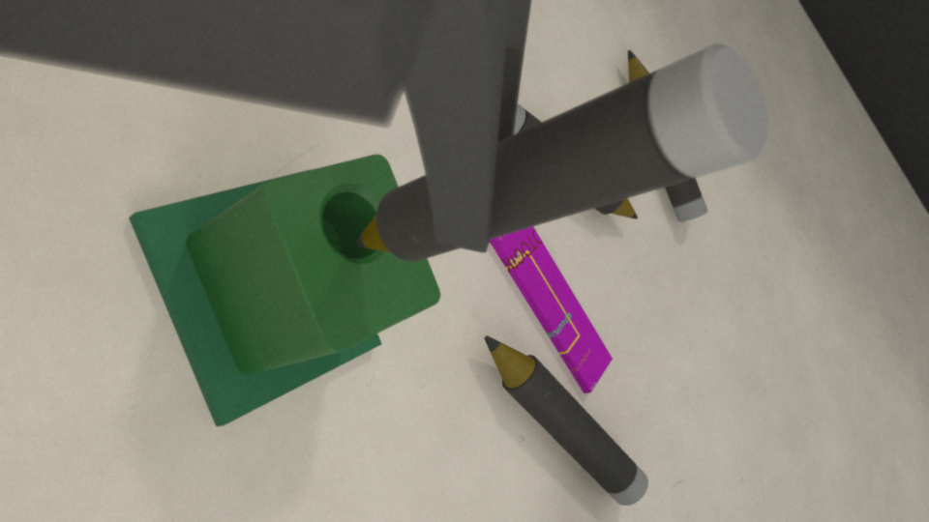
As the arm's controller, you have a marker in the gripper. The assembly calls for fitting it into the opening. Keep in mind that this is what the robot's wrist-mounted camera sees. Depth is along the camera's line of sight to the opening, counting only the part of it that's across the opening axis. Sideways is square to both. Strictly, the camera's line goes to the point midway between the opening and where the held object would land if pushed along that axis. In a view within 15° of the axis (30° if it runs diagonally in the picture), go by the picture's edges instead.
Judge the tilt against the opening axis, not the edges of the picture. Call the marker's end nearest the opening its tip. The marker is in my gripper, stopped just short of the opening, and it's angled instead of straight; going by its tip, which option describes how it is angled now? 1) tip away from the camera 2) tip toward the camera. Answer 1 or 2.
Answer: 1

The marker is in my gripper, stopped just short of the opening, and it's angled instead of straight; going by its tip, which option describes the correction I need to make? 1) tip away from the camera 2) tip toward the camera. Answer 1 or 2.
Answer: 2

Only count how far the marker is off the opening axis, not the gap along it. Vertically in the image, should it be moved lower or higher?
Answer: Higher

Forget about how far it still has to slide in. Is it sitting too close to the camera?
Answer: Yes

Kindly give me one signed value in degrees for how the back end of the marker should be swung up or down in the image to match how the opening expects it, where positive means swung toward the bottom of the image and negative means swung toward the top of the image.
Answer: -2°
